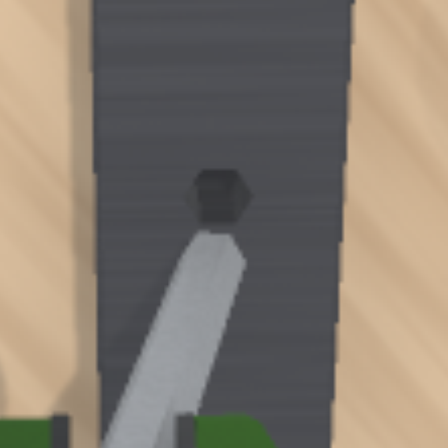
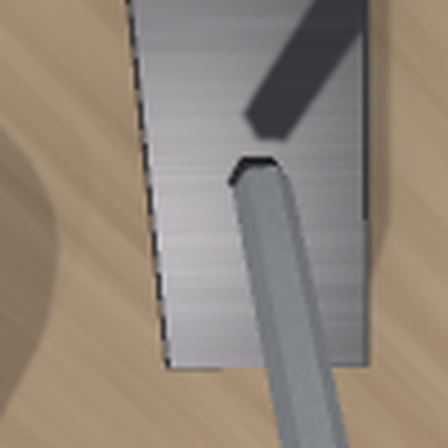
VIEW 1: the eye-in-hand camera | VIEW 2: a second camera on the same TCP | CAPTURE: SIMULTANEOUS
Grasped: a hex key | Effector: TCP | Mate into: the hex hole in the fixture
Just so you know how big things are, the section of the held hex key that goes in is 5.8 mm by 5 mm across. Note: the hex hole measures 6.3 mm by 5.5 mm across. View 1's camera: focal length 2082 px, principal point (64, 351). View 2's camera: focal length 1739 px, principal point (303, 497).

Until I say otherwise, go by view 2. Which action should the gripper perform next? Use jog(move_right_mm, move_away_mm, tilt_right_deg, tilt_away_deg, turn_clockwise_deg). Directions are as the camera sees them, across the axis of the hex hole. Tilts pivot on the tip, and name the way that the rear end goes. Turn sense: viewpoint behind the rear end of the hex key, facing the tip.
jog(-0.4, 3.3, -10, -10, 0)
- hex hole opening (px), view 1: (218, 197)
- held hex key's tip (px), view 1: (213, 259)
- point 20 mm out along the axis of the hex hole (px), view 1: (229, 310)
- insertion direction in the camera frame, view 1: [0.02, -0.52, 0.85]
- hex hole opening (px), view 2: (258, 180)
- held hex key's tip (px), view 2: (261, 184)
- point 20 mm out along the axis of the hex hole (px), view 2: (251, 302)
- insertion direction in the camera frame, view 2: [0.01, -0.69, 0.73]
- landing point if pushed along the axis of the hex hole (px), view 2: (263, 152)
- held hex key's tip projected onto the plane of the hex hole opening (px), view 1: (210, 229)
